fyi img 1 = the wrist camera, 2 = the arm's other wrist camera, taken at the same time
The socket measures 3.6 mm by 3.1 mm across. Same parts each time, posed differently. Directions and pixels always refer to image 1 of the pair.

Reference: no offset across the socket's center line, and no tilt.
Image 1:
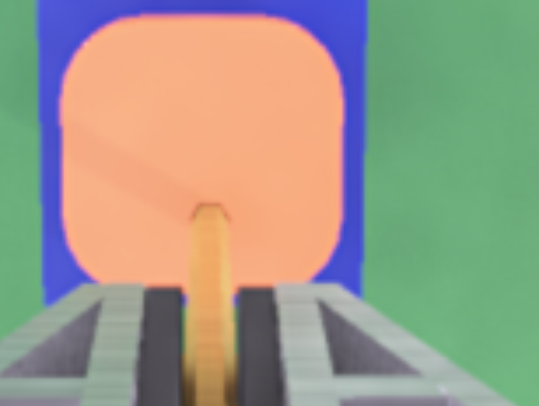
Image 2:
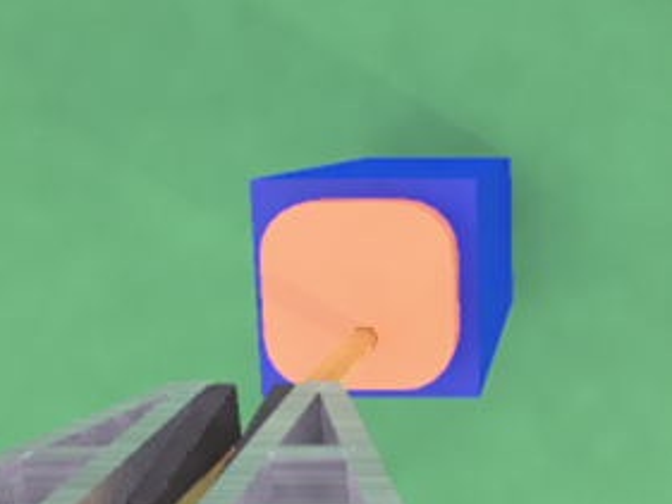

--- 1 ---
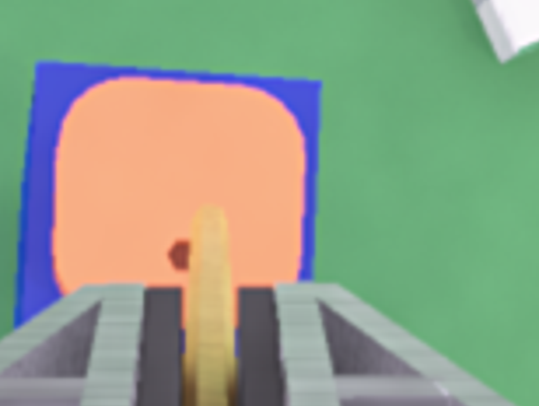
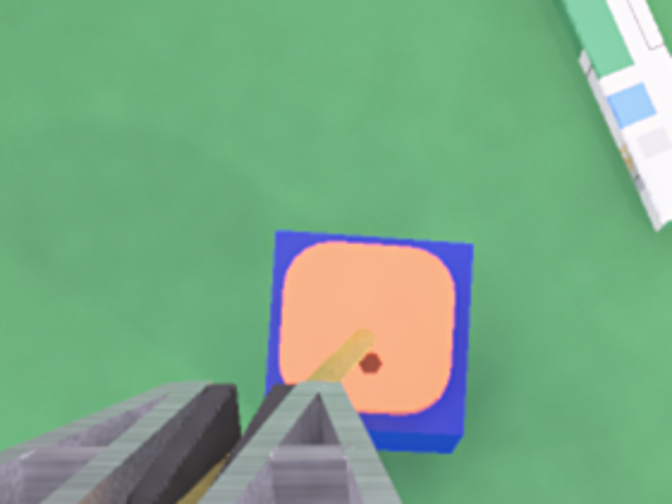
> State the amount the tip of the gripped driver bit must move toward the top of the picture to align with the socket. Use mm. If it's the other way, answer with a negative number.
-1

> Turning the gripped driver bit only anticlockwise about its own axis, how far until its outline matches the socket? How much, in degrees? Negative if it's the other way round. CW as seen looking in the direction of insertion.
1

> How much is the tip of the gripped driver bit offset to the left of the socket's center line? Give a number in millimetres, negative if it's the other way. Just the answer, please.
0

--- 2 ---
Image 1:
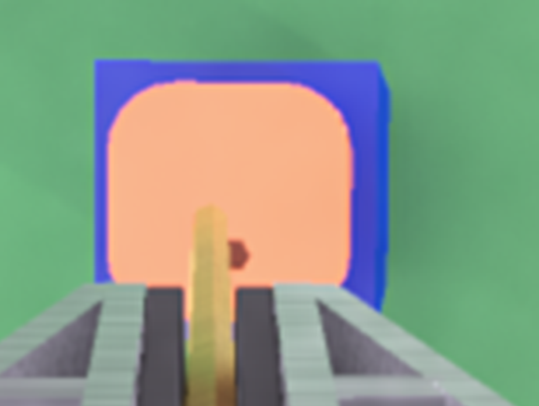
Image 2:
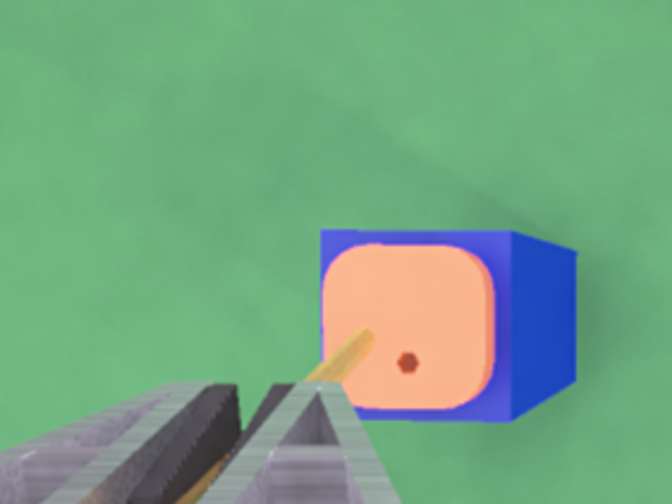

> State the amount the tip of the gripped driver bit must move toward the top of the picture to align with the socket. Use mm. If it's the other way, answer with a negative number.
-4

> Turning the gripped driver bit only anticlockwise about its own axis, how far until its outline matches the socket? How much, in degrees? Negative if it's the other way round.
-20

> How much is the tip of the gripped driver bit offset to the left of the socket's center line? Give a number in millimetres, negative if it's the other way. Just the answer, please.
0

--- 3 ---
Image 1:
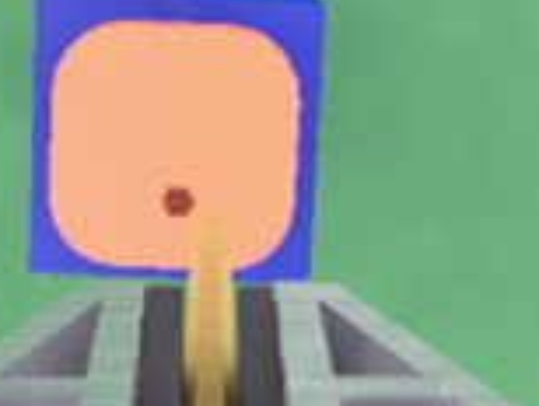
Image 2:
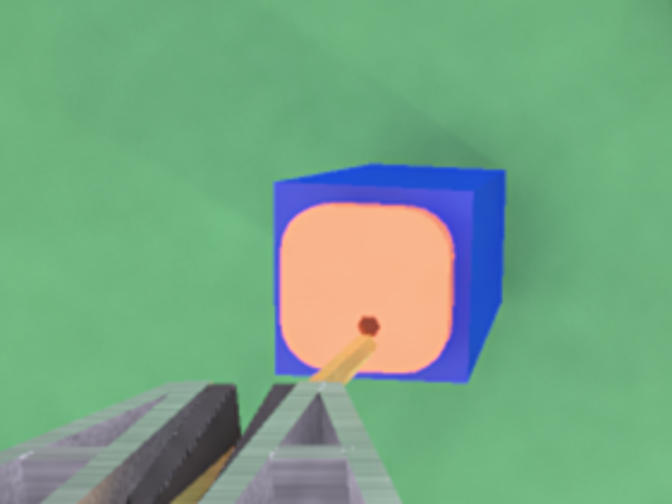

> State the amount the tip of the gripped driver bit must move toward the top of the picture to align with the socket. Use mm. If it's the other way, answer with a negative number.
-1

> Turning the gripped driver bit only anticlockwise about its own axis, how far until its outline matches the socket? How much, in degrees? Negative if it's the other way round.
-4

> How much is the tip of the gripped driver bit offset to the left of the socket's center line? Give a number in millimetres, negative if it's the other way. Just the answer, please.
-3

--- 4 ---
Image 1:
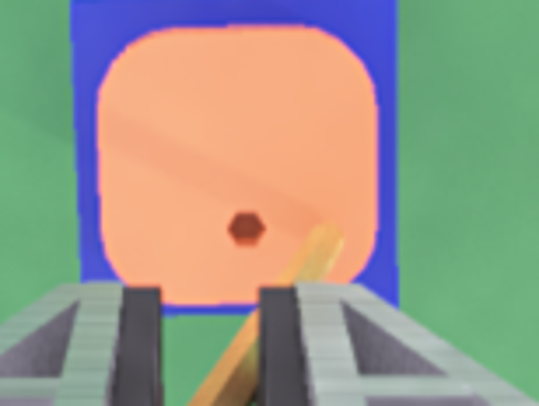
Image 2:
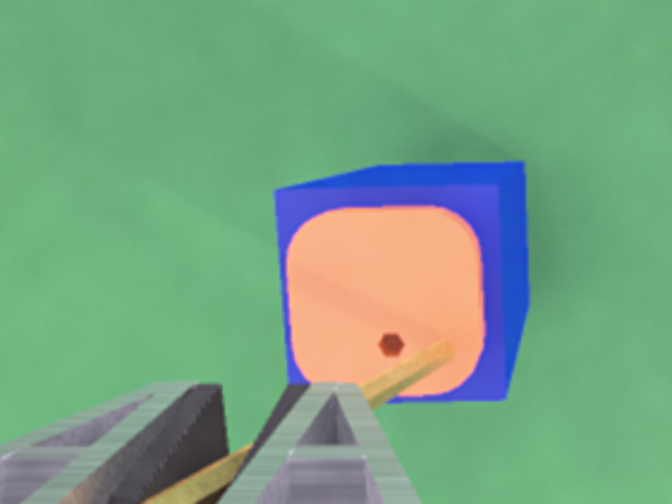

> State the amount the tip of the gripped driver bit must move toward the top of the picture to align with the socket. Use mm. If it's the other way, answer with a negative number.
0

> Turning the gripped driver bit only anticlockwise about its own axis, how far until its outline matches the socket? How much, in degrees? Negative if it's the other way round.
-17

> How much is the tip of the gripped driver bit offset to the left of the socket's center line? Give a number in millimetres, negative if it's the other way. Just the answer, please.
-7

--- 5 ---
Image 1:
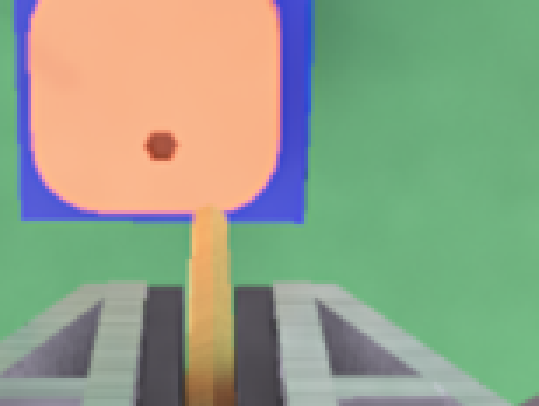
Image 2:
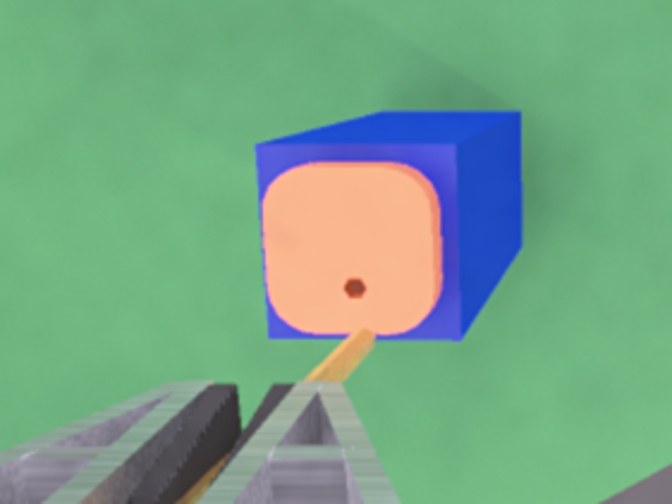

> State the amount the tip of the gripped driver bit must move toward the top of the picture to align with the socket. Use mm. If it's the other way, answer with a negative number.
2

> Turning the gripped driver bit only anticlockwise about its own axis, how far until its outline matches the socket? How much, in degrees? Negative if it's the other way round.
-23

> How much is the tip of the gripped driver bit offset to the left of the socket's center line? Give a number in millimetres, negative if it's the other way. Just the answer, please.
-6
